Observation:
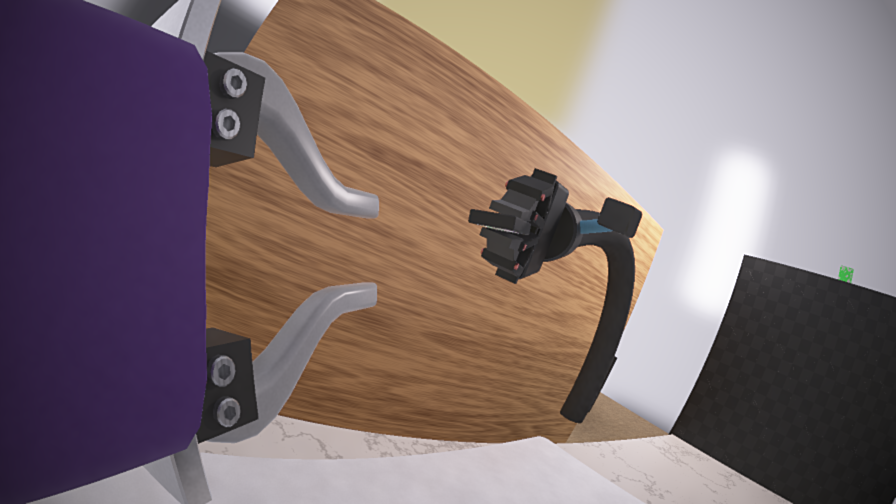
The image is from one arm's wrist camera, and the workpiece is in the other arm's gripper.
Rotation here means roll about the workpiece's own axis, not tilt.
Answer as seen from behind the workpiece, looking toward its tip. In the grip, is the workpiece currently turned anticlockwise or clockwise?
clockwise
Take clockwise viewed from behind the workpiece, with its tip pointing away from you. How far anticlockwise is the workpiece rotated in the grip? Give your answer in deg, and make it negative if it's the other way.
-12
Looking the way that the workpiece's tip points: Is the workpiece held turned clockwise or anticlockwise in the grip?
clockwise
